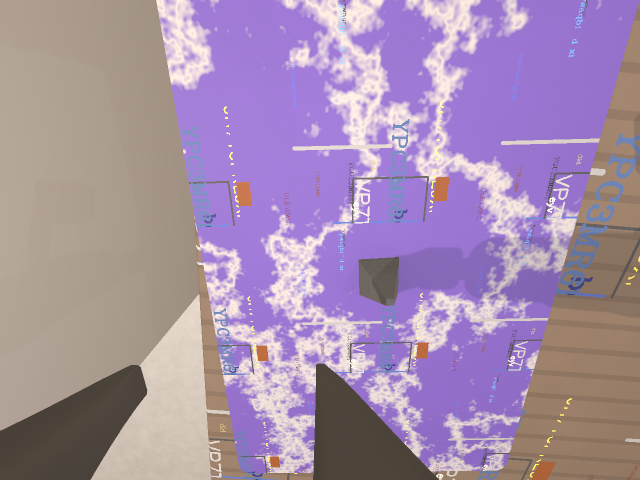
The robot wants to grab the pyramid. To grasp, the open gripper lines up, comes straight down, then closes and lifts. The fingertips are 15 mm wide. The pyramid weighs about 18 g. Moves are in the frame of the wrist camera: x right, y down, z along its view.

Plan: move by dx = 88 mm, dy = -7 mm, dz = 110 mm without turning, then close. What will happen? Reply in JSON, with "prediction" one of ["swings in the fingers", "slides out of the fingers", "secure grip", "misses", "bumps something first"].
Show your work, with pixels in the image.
Open fingertips: [343, 300] and [429, 299]
Their height above the table: 25 mm
Way in: clear.
The fingers overlap it by 17 mm from their tips.
Width at the pads: 16 mm
Once gripped, the pads press on it about 20° from head-on.
Weight: about 18 g
Center of mass: [381, 283], 5 mm horizontally from the middle of where it's gripped
The pads can hold that.
Answer: {"prediction": "secure grip"}
